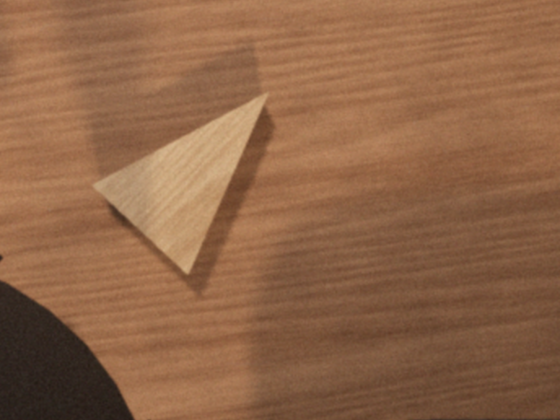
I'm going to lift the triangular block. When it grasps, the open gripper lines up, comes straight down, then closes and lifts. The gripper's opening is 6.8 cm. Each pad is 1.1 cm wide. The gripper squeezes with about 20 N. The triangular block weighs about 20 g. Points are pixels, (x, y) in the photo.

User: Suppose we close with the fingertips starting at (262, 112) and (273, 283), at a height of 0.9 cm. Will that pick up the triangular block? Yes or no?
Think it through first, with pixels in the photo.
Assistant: Way in: a finger hits the triangular block at (262, 107).
Answer: No
